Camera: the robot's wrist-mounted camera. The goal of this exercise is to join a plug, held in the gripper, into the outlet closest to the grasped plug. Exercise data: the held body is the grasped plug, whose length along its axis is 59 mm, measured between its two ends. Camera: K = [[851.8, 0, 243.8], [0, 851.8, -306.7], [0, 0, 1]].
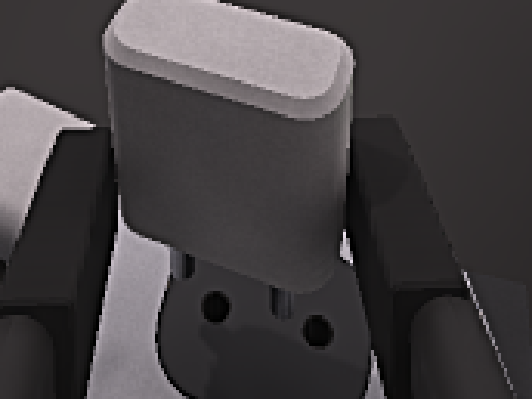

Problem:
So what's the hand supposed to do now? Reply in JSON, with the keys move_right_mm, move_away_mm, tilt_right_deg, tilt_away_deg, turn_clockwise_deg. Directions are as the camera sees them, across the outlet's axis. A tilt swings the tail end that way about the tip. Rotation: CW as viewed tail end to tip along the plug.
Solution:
{"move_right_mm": 6.4, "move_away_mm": 1.2, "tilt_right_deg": 2, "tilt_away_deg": 0, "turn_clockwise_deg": -8}
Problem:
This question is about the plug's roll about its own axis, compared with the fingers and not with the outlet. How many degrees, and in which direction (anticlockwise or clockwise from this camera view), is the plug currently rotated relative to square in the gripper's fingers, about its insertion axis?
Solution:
23°, clockwise
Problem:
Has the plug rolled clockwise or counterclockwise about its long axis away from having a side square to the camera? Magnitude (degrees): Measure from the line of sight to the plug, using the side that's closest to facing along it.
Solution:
23° clockwise
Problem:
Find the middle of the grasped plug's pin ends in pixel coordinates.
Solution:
(231, 288)
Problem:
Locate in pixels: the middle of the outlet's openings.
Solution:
(266, 319)
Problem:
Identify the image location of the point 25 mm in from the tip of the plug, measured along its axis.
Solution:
(229, 191)
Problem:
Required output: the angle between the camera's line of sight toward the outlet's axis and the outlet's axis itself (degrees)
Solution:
30
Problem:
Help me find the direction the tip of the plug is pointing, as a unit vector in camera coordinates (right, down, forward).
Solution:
[0.01, 0.92, 0.40]
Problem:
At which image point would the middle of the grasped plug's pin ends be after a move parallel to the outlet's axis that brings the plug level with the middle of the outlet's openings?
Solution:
(230, 323)
